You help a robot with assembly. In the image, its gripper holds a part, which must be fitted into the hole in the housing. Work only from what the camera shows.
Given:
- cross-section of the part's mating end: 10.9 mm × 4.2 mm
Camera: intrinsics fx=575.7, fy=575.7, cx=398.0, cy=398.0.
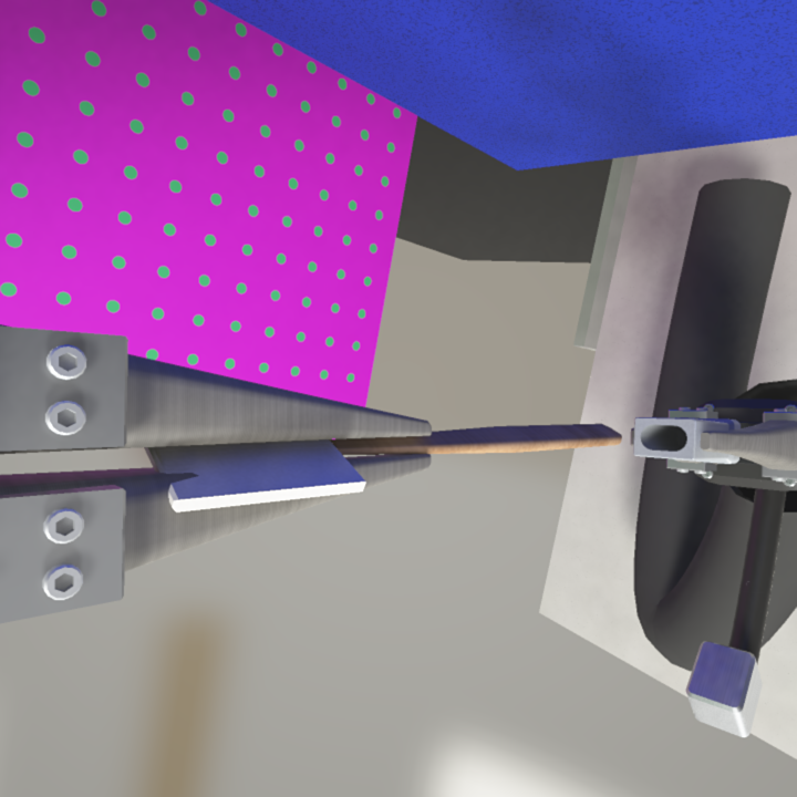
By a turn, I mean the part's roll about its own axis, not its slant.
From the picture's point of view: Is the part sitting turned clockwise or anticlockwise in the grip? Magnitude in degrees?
29° clockwise
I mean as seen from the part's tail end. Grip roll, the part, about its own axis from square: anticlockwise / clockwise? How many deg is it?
29° clockwise
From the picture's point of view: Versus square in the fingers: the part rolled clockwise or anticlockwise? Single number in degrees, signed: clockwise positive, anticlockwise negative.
+29
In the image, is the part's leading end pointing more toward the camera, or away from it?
Away
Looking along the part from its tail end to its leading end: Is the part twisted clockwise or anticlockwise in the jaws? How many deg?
29° clockwise
